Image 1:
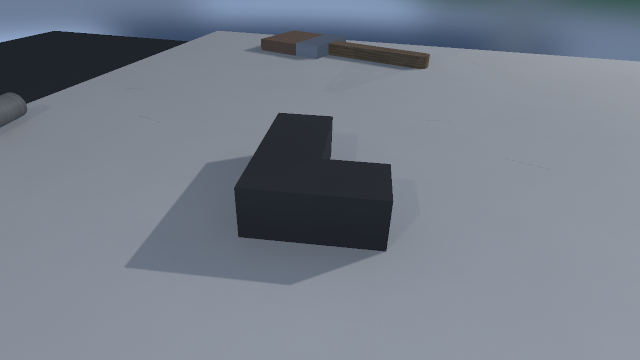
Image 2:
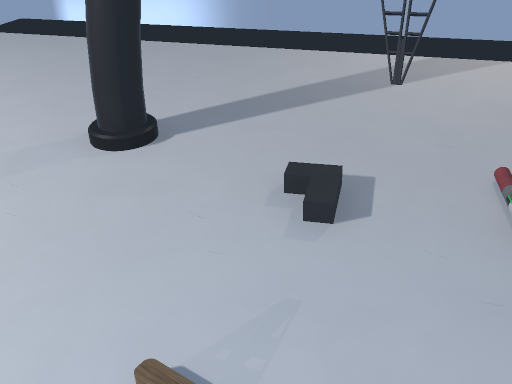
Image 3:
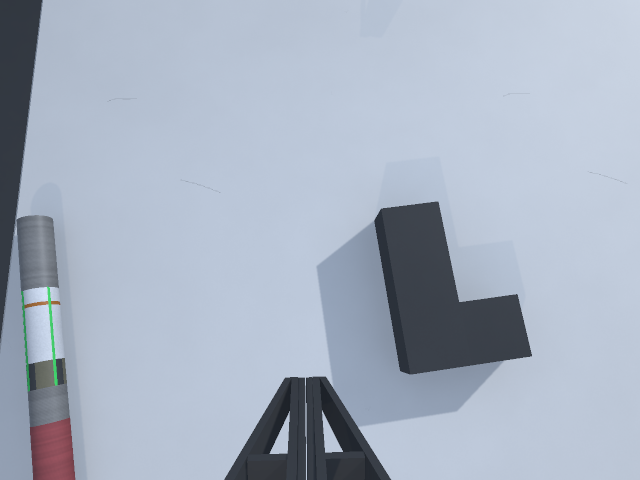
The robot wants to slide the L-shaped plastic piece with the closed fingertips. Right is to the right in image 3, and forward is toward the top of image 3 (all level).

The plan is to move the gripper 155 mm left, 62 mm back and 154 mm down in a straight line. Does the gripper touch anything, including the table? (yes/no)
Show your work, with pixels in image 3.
Path of the gripper's tip: (305, 390) to (19, 479)
Height above the table: 118 mm to -36 mm
After 153 mm, a finger hits the marker at (61, 471).
Answer: yes
